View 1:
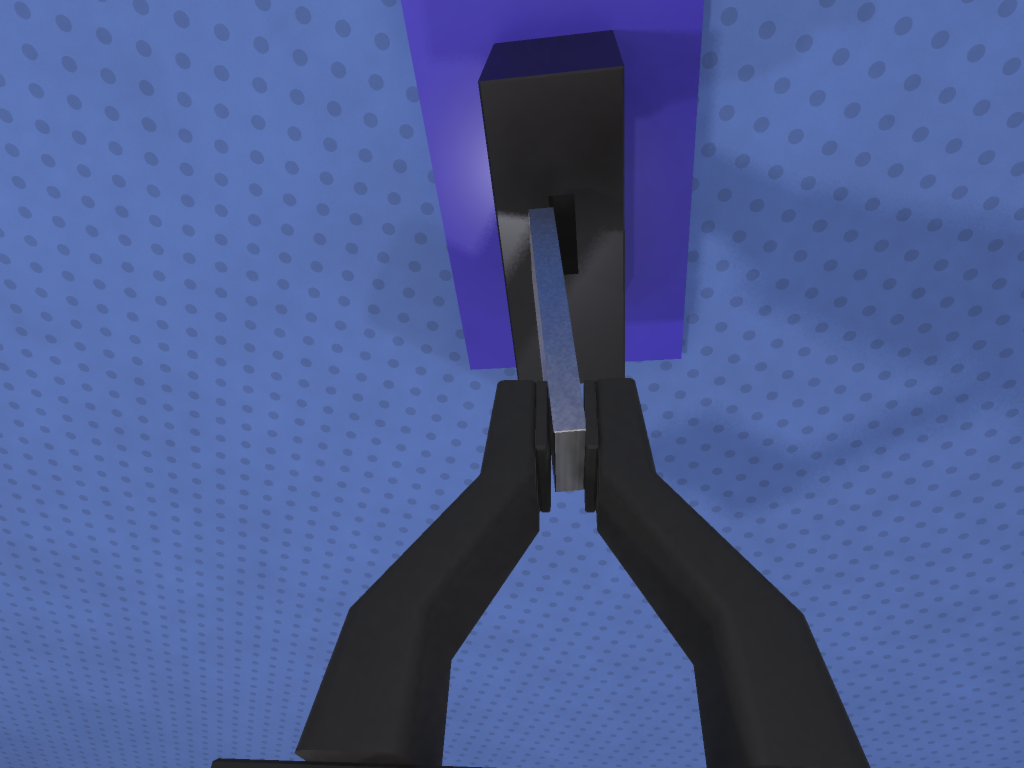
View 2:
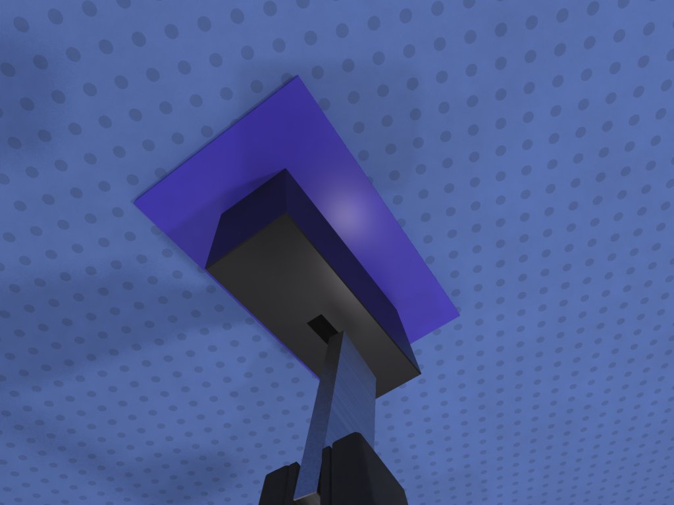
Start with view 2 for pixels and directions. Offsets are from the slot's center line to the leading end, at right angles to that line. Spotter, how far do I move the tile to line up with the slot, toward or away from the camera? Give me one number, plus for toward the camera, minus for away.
+1.0 mm
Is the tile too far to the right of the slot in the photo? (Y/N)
Y
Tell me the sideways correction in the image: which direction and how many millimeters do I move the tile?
Left, 6.7 mm
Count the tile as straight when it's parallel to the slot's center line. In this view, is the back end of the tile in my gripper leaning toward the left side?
Yes
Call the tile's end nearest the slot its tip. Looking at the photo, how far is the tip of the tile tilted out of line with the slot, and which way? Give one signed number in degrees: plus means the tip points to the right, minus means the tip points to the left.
11°
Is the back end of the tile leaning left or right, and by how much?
Left, 11°
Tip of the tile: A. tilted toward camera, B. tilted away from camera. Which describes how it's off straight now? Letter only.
B
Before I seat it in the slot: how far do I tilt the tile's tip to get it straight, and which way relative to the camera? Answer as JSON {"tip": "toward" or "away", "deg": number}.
{"tip": "toward", "deg": 11}
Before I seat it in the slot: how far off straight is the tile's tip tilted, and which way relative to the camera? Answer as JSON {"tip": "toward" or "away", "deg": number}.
{"tip": "away", "deg": 11}
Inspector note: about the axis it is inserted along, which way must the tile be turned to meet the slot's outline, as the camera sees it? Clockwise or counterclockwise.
counterclockwise
